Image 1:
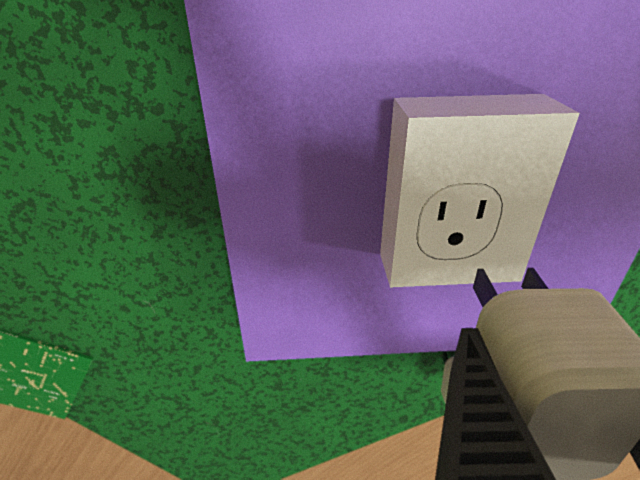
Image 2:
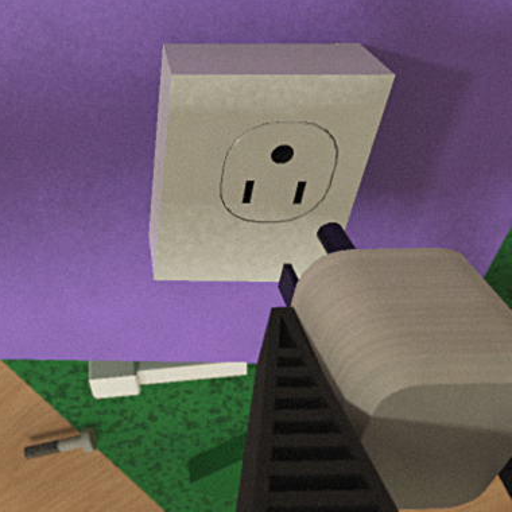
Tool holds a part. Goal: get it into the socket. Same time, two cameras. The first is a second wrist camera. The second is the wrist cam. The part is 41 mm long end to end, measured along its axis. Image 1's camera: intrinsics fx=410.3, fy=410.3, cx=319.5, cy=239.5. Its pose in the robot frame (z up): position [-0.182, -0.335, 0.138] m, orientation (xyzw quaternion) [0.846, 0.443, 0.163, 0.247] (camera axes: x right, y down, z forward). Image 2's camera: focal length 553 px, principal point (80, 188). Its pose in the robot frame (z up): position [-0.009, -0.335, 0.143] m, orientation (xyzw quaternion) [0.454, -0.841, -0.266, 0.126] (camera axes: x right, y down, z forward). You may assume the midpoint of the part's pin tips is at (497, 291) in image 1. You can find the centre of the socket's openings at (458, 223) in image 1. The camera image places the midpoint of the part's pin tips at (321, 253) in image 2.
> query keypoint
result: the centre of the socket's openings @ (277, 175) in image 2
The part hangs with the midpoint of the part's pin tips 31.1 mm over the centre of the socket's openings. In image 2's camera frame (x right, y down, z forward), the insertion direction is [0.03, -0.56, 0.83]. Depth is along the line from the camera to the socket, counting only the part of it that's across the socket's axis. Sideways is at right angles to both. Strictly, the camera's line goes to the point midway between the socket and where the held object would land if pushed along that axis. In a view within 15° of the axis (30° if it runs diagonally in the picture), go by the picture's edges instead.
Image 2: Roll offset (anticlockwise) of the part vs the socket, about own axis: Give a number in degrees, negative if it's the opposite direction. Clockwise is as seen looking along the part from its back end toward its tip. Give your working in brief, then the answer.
Across its tip, its midline runs from (284, 254) to (357, 253)
Matched to the socket, that would run from (284, 254) to (357, 253)
So it's rolled about 0°
So: 0
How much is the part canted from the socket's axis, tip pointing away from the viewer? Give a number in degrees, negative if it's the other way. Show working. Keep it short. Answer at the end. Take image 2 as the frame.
If it were straight, the part would be seen about 45° from end-on
It's seen about 47° from end-on
Its back end leans 47 - 45 = 2° away from the viewer, so its tip points toward the viewer
So: -2
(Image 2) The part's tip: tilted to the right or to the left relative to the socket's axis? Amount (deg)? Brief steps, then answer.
Tip at (321, 253)
30 mm back along its center line: (395, 385)
If it were straight, that would be at (387, 385)
The difference has a component of 7.6 px to the right
At about 7.12 px/mm, that's 7.6 / 7.12 = 1.1 mm
Its back end leans asin(1.1 / 30) = 2° that way, so its tip points to the left
So: Left, 2°
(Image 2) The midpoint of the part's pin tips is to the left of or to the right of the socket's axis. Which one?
Right
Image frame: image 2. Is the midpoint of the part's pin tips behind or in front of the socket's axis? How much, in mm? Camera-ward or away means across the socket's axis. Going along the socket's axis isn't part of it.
In front, 1.5 mm
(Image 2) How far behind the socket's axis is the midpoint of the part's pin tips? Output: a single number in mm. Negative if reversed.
-1.5
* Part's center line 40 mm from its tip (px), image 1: (577, 436)
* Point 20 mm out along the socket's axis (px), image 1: (482, 261)
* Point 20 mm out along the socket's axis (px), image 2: (302, 225)
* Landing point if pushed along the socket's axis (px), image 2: (278, 169)
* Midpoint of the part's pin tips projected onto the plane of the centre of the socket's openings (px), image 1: (458, 228)
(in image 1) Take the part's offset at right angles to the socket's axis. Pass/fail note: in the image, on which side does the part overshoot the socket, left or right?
Left
